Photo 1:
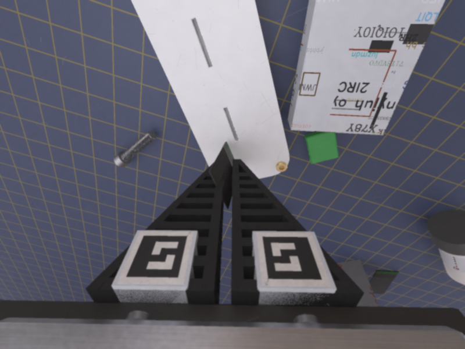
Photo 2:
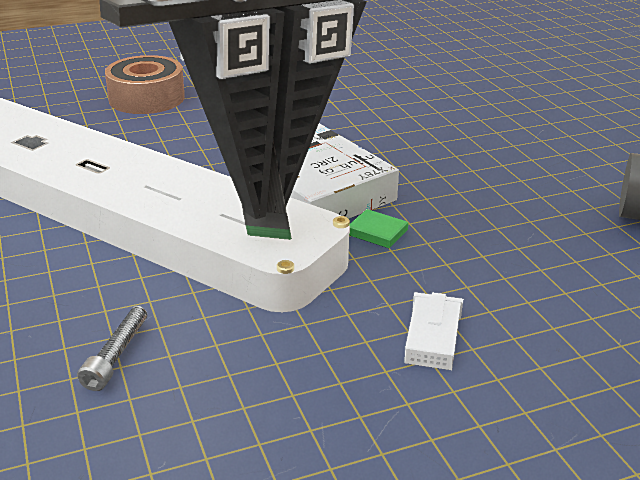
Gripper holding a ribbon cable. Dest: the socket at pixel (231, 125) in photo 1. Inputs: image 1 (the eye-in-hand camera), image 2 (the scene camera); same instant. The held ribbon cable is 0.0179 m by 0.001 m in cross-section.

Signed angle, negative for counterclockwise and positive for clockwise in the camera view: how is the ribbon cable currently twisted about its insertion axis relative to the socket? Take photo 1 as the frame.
-6°
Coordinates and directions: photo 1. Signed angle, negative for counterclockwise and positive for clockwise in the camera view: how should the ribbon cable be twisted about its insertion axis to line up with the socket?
6°
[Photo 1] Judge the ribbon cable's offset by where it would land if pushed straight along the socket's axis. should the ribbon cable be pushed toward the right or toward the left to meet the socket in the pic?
toward the left
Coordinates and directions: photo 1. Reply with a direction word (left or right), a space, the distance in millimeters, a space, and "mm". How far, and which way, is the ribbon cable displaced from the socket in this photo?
right 3.5 mm
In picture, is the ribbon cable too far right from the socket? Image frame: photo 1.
Yes
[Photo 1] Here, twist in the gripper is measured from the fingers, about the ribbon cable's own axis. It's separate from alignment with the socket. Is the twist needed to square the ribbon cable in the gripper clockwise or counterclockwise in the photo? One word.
clockwise
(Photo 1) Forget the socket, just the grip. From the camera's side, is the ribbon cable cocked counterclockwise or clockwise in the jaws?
counterclockwise
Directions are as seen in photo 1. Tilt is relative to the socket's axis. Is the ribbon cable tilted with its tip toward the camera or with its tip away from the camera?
It's tilted 10° with its tip away from the camera.
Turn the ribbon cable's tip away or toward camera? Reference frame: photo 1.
toward
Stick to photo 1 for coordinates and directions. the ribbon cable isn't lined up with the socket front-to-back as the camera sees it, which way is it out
back, away from the camera
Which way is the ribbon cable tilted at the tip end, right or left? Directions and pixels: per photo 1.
Right
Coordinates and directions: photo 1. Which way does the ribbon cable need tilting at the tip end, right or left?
Left
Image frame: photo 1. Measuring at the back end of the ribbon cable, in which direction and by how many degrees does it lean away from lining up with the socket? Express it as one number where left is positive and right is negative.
+5°
